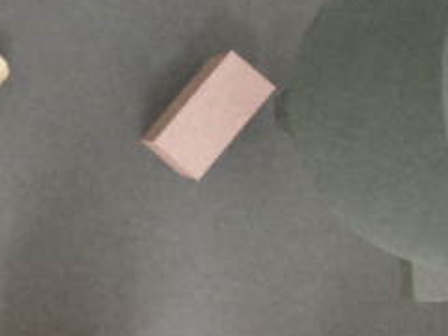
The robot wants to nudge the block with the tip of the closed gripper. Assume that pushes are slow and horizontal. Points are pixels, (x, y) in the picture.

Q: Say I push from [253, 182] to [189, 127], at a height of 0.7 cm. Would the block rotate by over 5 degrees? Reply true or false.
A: true
